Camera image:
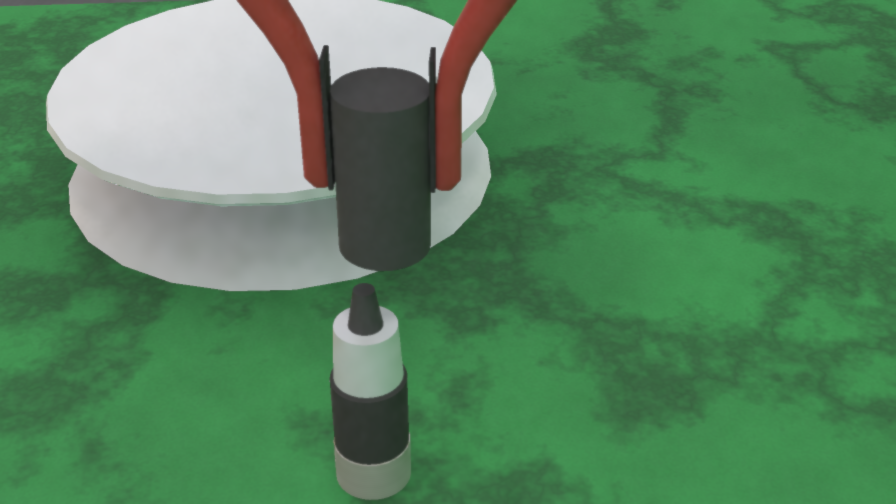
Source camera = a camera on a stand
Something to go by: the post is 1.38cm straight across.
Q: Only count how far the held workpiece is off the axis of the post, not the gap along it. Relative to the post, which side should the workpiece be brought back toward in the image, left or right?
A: Left
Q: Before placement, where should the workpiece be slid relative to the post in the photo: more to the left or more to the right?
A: It should be slid more to the left.
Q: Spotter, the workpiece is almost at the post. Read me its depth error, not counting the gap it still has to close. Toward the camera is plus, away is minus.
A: -2 mm
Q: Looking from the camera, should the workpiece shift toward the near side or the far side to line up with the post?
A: Near side
